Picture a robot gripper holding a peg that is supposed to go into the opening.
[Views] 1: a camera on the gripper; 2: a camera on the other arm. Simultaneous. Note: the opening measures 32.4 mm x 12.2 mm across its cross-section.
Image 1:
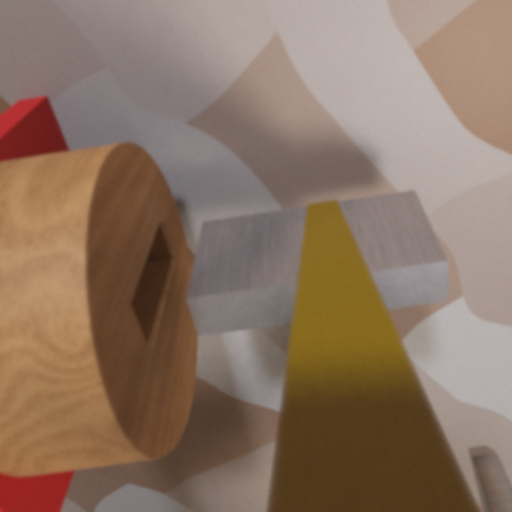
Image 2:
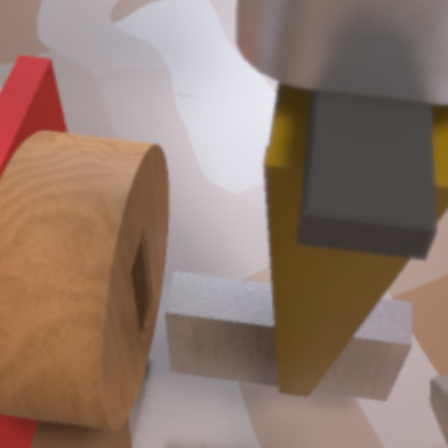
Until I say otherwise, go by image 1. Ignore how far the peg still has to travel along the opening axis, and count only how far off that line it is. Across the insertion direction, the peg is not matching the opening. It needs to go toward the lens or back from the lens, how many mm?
Toward the lens, 8.7 mm.
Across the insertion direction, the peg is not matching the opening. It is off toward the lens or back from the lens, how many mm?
Back from the lens, 8.7 mm.
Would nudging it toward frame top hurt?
No
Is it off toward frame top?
No
